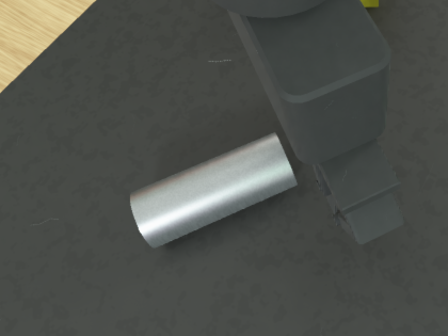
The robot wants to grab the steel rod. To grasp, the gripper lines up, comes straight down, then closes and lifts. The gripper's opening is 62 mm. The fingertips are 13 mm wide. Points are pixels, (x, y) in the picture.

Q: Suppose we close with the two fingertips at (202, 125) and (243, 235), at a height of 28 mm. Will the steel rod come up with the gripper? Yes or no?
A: No
